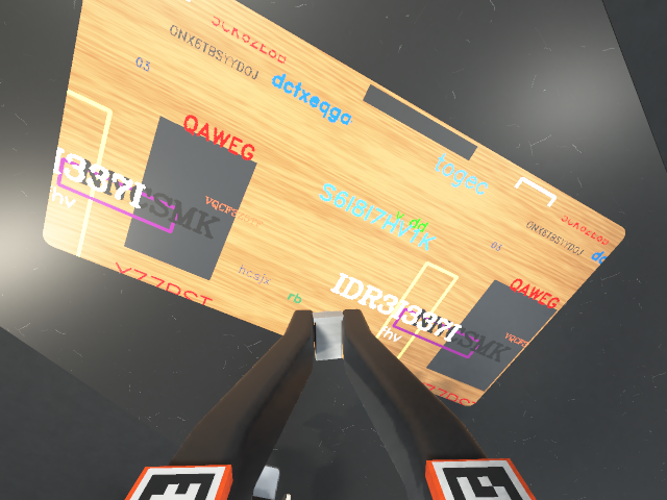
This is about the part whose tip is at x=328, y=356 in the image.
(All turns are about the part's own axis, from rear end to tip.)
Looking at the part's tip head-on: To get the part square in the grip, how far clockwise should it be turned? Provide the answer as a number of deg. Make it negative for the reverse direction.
-9

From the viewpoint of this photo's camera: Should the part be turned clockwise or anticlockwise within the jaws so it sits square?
Clockwise
